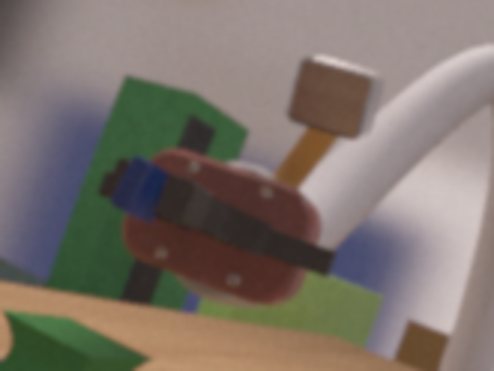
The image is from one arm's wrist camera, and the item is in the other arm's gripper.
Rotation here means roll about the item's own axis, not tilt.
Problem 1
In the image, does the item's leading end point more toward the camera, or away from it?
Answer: Toward
